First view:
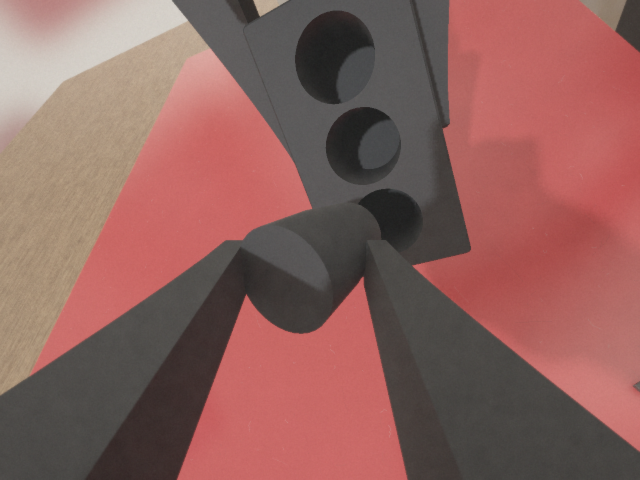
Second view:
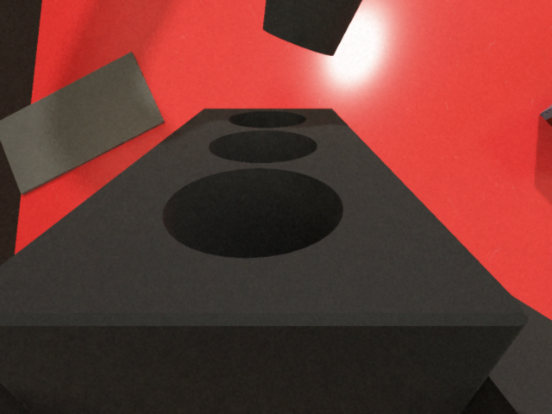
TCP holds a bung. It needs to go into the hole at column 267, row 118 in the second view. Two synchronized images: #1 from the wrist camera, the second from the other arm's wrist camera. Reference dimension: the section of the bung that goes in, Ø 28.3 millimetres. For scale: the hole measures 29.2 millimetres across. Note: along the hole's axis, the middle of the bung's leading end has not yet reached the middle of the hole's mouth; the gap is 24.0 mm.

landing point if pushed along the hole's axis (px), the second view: (296, 122)

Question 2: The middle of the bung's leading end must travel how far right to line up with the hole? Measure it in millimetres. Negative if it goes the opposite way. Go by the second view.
-10.4

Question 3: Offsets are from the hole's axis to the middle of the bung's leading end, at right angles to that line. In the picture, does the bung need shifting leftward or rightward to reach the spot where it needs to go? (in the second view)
It needs shifting leftward.
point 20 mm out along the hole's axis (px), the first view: (385, 240)
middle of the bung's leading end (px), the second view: (298, 42)
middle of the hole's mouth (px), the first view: (386, 223)

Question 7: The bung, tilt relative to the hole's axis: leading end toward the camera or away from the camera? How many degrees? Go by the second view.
7° away

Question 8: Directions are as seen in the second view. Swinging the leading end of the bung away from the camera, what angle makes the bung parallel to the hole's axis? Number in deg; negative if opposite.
-7

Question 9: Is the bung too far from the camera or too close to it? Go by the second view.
Too close to the camera, by 7.1 mm.
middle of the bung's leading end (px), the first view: (350, 234)
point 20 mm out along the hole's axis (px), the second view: (266, 56)
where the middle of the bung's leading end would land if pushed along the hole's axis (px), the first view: (357, 214)
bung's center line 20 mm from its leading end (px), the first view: (321, 254)

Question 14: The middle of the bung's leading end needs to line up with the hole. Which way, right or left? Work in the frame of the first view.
right

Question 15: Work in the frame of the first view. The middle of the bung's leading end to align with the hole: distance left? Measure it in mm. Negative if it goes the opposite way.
-12.6
